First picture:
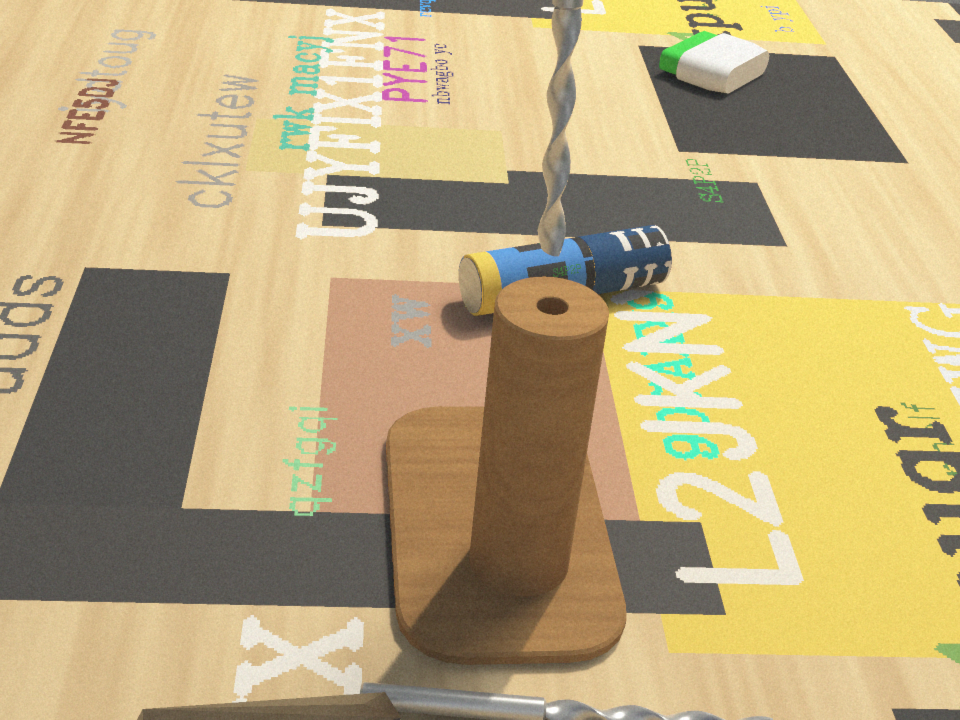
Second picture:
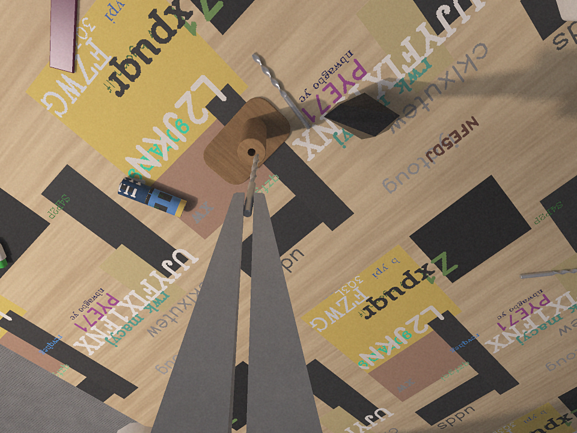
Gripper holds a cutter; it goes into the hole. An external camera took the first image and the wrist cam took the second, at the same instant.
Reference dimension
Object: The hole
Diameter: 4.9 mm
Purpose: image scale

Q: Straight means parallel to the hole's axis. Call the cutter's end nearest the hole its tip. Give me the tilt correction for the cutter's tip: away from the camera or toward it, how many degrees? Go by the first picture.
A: Away from the camera, 5°

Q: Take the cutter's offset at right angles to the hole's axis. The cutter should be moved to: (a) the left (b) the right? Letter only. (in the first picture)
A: b

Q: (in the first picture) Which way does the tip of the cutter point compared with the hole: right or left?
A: Right

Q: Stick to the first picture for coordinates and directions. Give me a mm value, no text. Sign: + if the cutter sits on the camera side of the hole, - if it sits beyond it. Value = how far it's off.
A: 4
